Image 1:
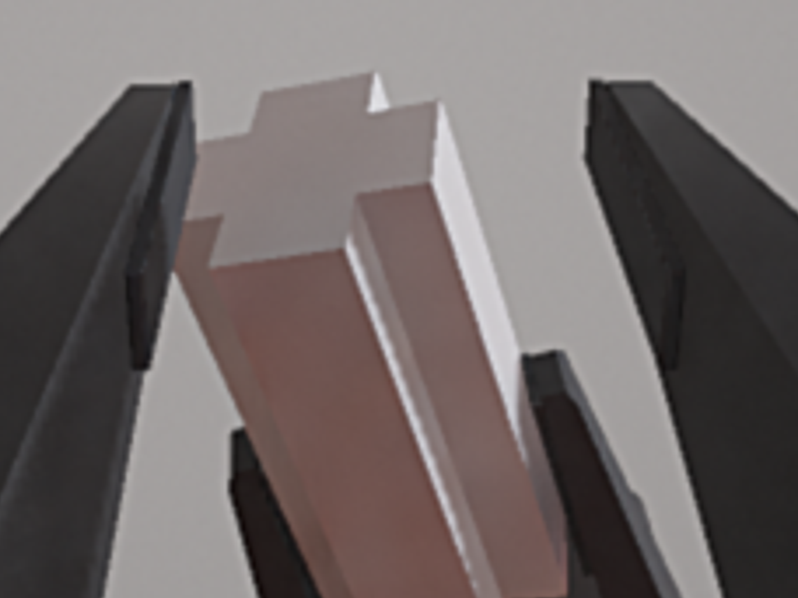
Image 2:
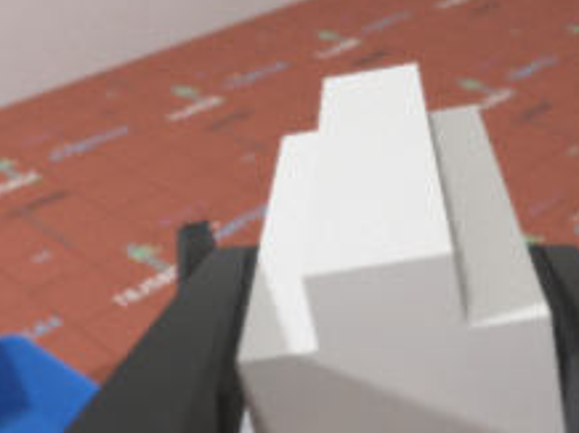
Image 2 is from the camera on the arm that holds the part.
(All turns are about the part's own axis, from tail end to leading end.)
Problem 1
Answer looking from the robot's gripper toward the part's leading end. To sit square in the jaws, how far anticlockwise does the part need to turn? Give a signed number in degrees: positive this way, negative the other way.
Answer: -10
